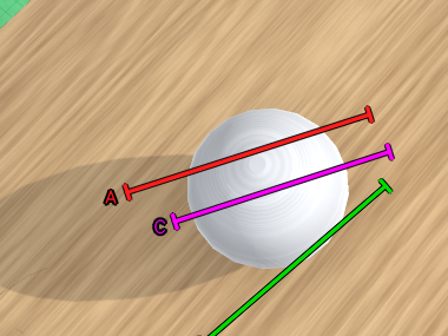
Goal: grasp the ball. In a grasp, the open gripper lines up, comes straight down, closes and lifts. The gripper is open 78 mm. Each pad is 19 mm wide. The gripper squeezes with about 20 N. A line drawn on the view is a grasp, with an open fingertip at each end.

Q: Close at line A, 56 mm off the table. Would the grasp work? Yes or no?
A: No
